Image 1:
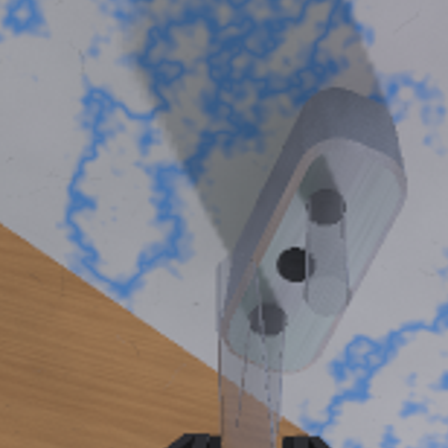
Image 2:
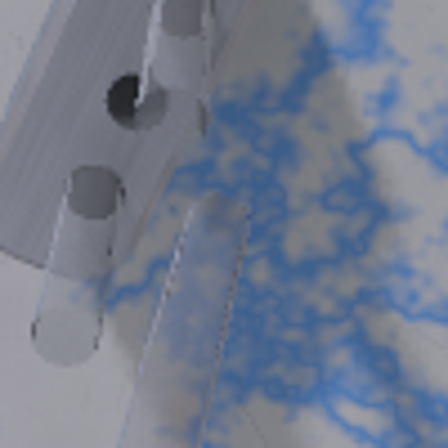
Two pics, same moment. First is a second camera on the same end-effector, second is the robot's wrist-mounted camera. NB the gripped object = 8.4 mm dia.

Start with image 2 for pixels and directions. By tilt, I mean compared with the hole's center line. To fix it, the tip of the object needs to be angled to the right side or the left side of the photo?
It needs to be angled to the left side.
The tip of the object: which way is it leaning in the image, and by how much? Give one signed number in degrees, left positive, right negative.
-6°
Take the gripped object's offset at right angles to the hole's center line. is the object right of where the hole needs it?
yes
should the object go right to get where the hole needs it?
no
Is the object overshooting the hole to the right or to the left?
right
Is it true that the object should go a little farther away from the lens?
No
